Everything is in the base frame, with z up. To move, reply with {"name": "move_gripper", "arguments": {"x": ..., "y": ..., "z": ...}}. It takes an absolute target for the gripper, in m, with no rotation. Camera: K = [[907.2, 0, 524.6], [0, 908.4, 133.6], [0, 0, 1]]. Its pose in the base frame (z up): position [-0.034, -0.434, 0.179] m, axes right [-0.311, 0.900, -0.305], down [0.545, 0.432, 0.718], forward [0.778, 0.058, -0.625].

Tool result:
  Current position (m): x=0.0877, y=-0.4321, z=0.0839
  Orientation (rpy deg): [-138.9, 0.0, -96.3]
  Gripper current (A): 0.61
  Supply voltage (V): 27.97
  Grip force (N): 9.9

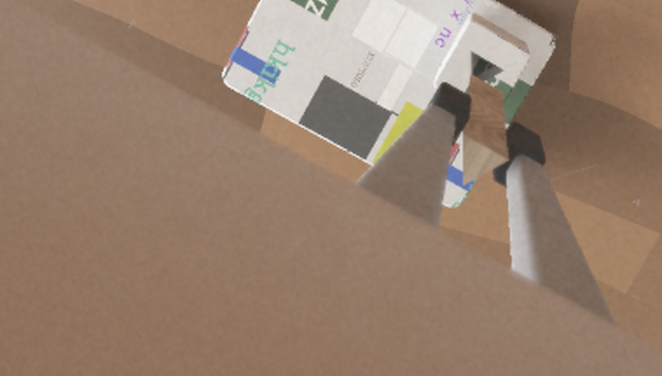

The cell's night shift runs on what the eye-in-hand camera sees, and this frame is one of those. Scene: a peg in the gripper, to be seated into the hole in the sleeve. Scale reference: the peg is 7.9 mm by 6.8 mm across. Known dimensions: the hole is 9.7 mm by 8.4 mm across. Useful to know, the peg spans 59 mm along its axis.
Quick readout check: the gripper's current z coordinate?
0.0839 m

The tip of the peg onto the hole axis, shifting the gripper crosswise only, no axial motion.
{"name": "move_gripper", "arguments": {"x": 0.0879, "y": -0.4320, "z": 0.0841}}

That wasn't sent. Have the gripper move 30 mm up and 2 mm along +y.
{"name": "move_gripper", "arguments": {"x": 0.0877, "y": -0.4301, "z": 0.1139}}
